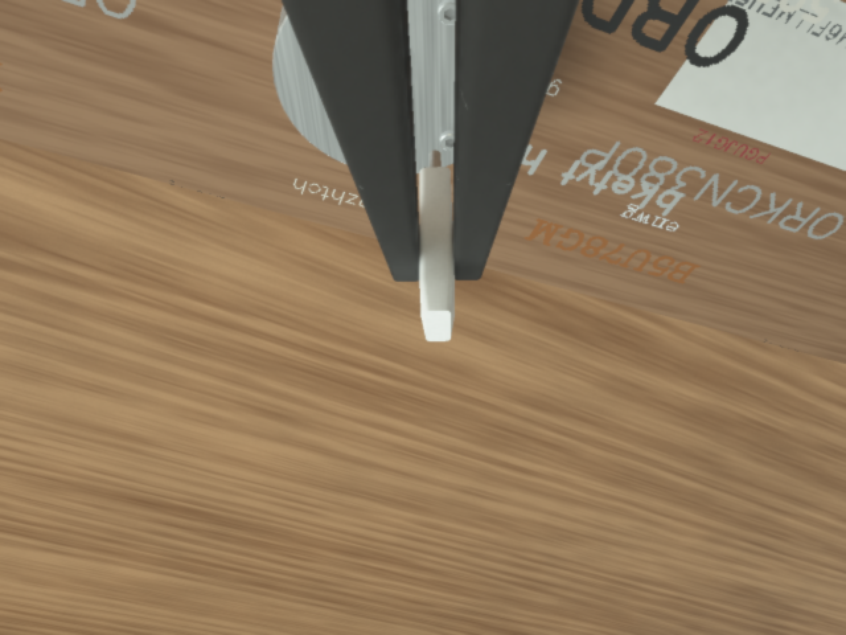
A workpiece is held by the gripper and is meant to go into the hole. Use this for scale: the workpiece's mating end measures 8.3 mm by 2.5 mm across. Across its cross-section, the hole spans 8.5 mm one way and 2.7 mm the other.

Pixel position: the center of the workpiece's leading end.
[435, 165]
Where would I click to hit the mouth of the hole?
[405, 67]
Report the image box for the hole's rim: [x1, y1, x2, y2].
[399, 51, 411, 82]
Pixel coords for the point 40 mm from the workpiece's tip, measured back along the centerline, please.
[437, 313]
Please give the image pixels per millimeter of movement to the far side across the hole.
3.7
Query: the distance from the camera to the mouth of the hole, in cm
20.3 cm
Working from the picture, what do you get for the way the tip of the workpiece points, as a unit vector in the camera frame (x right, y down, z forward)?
[0.00, -0.77, 0.64]
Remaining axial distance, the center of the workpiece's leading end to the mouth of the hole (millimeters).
36.7 mm
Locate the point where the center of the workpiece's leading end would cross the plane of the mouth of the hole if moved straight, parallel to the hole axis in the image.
[432, 63]
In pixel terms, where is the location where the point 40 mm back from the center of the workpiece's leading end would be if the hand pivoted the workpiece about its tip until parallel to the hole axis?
[438, 313]
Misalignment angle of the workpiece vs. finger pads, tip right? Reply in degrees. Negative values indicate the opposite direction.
0
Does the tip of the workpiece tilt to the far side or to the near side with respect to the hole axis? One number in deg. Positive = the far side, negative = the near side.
0
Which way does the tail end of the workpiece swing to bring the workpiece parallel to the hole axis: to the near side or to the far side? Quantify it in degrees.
0 degrees
